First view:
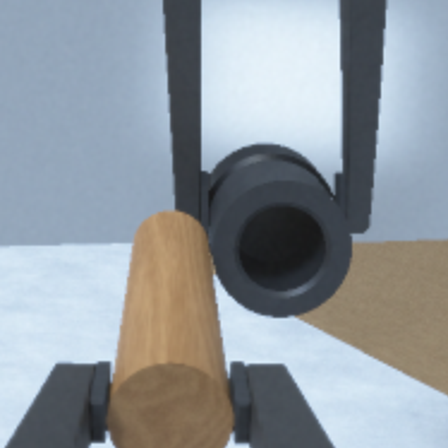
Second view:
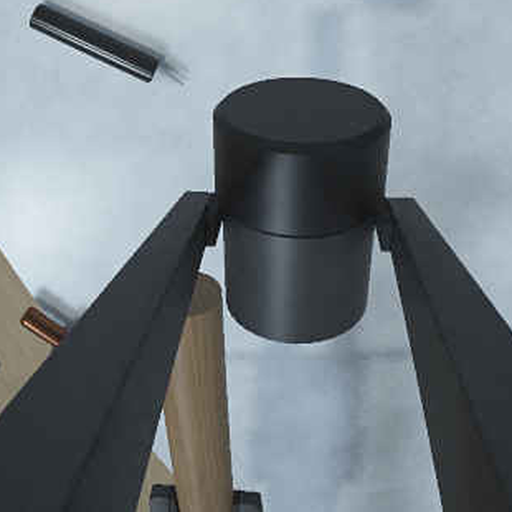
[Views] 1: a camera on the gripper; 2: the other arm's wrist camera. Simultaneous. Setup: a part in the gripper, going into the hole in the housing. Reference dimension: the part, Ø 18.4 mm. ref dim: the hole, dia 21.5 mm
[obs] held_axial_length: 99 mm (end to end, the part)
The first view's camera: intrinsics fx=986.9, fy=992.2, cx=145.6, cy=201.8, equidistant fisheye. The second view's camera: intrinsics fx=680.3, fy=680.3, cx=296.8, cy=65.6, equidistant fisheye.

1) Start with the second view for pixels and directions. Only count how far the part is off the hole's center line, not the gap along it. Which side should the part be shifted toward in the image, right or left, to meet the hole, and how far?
Right, 27 mm
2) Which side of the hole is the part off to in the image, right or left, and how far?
Left, 27 mm
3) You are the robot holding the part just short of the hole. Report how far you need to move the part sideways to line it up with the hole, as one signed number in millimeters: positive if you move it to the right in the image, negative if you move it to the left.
+27 mm
